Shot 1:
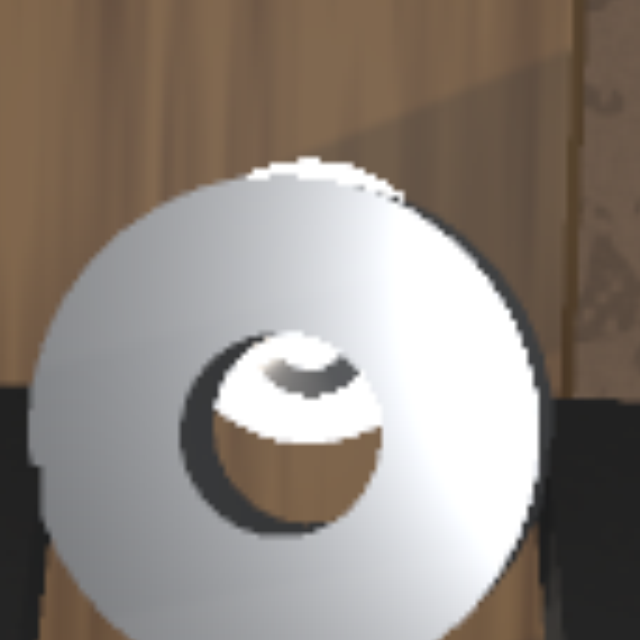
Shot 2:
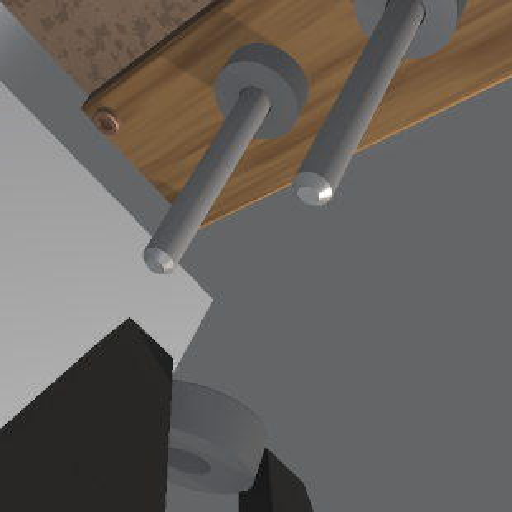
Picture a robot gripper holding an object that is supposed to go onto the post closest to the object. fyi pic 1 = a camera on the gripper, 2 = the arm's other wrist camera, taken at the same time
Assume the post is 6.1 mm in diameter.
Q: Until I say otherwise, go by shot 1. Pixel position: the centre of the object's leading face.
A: (309, 426)

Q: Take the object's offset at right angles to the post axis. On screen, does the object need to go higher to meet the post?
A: Yes

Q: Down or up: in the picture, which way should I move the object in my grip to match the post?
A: up

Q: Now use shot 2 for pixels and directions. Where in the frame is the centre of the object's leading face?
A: (199, 416)

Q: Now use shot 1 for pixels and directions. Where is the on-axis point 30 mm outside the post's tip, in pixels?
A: (312, 370)

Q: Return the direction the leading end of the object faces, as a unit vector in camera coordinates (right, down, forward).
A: [0.17, -0.08, 0.98]

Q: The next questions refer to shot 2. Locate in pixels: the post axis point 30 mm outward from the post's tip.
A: (227, 350)

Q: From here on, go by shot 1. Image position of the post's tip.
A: (310, 336)

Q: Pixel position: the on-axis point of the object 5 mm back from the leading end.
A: (286, 433)

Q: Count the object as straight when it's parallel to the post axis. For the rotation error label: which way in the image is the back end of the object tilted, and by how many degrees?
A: Left, 9°

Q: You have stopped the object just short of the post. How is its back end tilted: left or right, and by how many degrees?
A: Left, 9°

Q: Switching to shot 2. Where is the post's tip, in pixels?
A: (308, 195)

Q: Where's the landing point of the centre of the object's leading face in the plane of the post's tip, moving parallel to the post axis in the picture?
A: (315, 192)

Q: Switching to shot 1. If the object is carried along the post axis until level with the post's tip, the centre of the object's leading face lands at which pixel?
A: (307, 364)

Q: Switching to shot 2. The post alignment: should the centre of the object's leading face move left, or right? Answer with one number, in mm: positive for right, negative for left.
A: -1

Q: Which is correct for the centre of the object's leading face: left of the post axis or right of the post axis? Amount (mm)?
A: 1 mm right
